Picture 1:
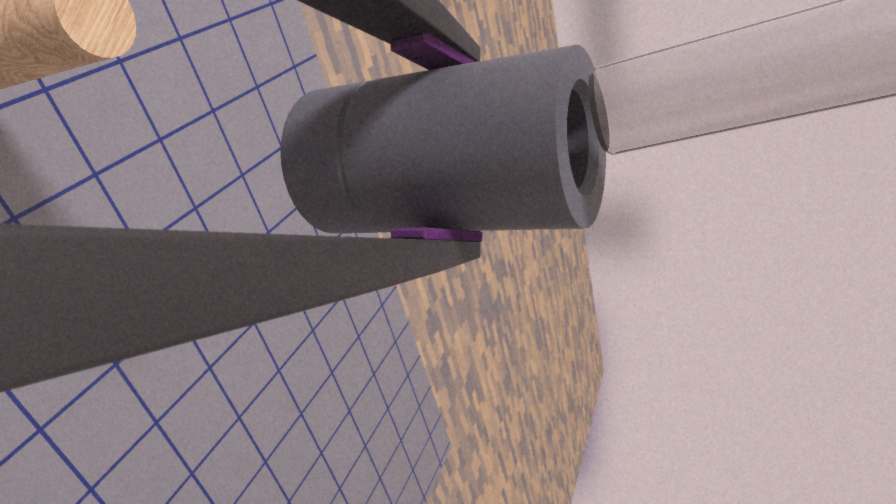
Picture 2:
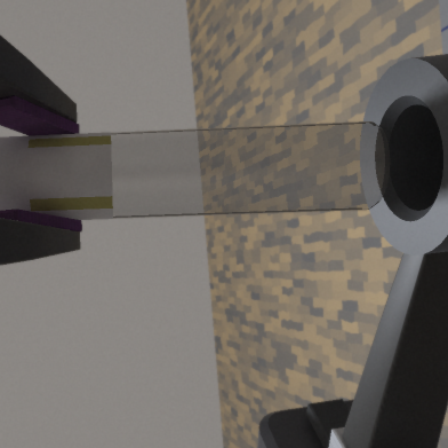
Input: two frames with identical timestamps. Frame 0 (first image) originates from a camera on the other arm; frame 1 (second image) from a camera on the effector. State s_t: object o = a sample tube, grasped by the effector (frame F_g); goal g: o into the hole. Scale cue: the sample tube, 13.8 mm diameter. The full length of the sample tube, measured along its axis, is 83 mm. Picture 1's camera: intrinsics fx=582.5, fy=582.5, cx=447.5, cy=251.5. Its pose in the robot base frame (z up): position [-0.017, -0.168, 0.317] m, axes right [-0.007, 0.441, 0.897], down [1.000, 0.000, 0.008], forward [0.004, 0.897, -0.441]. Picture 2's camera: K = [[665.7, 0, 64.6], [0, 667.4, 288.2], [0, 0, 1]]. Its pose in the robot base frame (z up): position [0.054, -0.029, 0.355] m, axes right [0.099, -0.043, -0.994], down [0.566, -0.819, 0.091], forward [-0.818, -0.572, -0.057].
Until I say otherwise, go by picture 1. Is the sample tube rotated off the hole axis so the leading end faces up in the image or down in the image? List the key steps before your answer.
Leading end at (599, 112)
30 mm back along its center line: (823, 58)
If it were straight, that would be at (826, 86)
The difference has a component of 29.3 px up in the image
At about 7.76 px/mm, that's 29.3 / 7.76 = 3.8 mm
Its back end leans asin(3.8 / 30) = 7° that way, so its leading end points down in the image
Answer: down
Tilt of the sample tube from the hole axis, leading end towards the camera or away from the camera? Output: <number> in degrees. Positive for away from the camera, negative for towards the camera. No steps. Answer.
-3
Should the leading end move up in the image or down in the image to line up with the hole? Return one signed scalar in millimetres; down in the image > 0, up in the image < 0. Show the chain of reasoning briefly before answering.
Leading end at (599, 112), hole at (584, 138)
Gap along the axis ≈ 3.0 mm
Pushed straight in, it lands at (580, 115)
Its miss has a component of 24.0 px up in the image
Scale that way ≈ 6.31 px/mm
Offset = 24.0 / 6.31 = 3.8 mm
Answer: 3.8
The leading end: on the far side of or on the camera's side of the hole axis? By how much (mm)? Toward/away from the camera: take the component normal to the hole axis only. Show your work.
Picture 1: leading end at (599, 112), hole at (584, 138)
Picture 2: leading end at (373, 165), hole at (406, 159)
Let g be the gap along the axis, d the offset away from picture 1's camera, and s the offset downward in picture 1
s ≈ -3.8 mm
In picture 1 it looks 2.5 mm out along the axis: 0.96 g + 0.26 d + 0.01 s = 2.5
In picture 2 it looks 0.4 mm across the axis (down is positive): -0.96 d + 0.26 s = 0.4
Solving: g = 3.0 mm, d = -1.4 mm
Answer: camera's side, 1.4 mm
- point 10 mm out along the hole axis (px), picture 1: (648, 132)
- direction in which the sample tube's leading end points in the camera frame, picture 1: [-0.88, 0.13, 0.46]
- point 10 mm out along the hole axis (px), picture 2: (341, 167)
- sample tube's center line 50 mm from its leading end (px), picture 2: (59, 178)
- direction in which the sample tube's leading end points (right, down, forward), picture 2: [1.00, -0.03, -0.07]
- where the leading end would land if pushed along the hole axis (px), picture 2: (392, 163)
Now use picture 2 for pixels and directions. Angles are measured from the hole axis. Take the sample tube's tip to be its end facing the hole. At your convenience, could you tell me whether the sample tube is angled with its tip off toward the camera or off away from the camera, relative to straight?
Toward
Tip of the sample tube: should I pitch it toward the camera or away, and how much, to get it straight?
Away, 6°
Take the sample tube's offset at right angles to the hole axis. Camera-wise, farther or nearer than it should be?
Farther
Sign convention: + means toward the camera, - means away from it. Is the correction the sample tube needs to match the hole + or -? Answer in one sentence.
The correction is +.
